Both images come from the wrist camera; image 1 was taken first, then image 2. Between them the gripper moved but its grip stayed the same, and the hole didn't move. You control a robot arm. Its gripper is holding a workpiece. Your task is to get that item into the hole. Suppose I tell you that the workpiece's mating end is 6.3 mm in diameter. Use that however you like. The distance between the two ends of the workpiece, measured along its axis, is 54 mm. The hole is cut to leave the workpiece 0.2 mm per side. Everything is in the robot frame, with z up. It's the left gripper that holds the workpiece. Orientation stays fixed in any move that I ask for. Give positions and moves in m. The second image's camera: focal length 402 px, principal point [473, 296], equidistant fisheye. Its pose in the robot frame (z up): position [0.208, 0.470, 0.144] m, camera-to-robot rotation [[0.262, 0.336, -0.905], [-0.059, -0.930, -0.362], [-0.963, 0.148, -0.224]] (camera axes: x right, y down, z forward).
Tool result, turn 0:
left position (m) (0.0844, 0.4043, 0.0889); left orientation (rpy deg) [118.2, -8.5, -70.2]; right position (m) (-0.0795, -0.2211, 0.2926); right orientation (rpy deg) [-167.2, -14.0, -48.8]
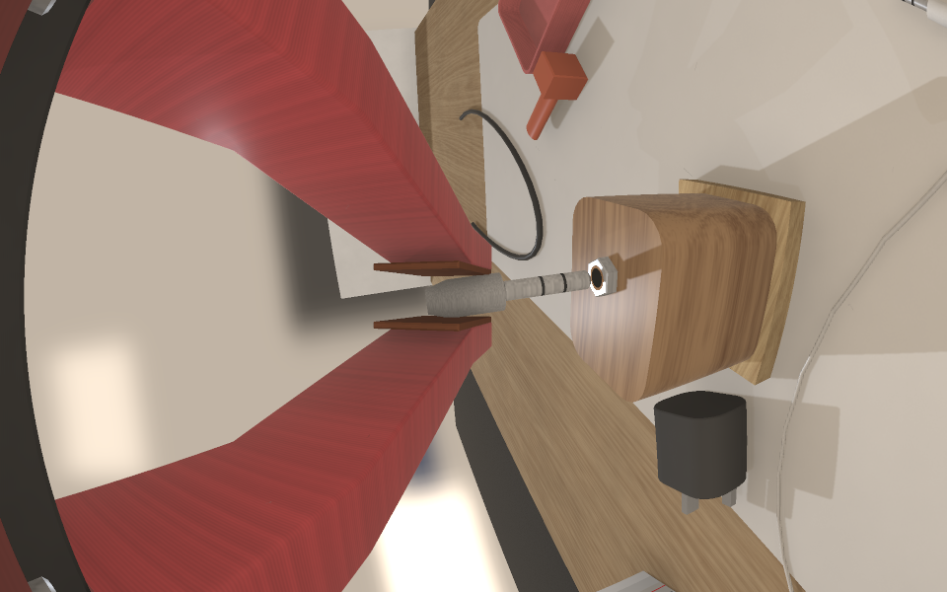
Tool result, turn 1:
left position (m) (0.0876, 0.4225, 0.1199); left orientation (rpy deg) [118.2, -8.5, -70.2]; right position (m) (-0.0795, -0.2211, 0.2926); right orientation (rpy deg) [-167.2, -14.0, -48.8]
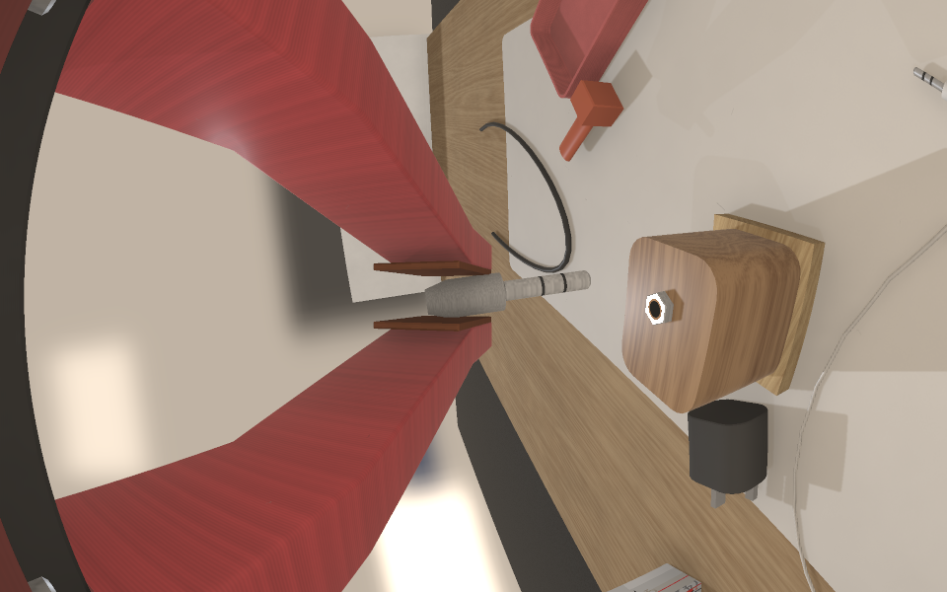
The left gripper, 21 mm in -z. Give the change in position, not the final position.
(0.0000, 0.0000, -0.0210)
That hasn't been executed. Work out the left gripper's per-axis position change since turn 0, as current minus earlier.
(0.0032, 0.0182, 0.0310)
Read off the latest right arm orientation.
[-167.2, -14.0, -48.8]
